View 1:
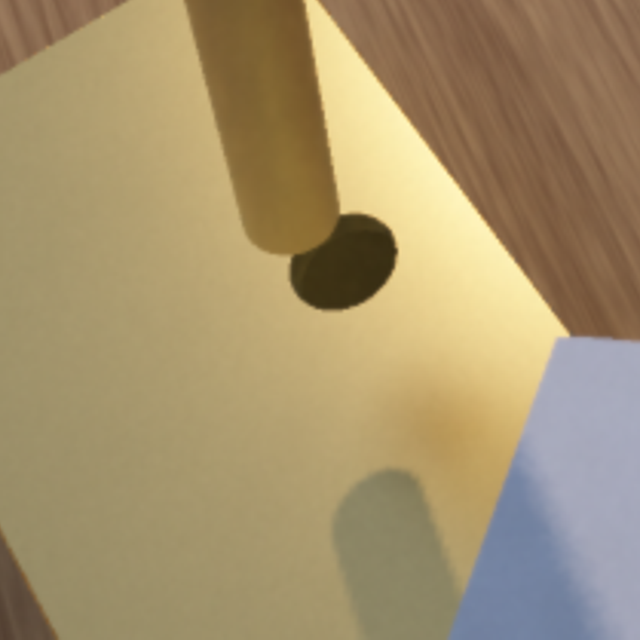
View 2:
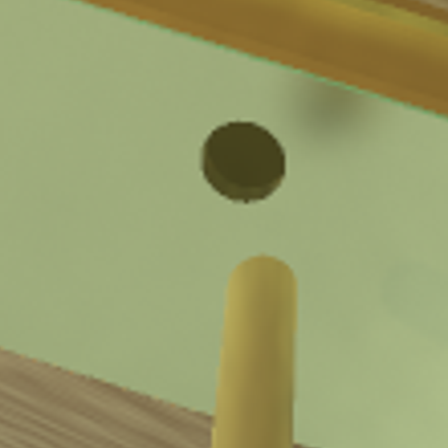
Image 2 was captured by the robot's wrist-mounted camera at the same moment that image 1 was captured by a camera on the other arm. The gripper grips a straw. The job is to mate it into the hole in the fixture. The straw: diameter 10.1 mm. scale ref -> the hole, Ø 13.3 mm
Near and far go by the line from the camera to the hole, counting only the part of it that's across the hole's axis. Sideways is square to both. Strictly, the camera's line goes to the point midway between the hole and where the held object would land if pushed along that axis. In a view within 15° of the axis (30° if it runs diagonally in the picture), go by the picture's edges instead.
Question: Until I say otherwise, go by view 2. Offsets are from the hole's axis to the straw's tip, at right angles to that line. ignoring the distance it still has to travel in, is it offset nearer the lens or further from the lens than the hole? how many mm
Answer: further from the lens, 1 mm

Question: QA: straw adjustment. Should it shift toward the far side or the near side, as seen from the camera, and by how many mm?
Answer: Near side, 1 mm

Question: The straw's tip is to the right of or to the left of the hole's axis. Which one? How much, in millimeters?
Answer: Right, 9 mm

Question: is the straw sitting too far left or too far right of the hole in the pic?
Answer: too far right

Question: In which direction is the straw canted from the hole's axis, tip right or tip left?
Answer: Left

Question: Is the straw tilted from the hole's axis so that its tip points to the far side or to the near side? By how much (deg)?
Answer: Far side, 10°
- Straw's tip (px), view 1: [291, 213]
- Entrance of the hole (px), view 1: [343, 261]
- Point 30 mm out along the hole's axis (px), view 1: [264, 143]
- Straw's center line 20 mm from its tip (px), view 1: [271, 120]
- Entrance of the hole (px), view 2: [242, 162]
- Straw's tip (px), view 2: [262, 289]
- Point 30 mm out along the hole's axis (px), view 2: [202, 260]
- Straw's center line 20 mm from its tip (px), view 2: [258, 347]
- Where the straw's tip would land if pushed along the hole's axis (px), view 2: [297, 191]
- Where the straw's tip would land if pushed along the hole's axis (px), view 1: [367, 324]
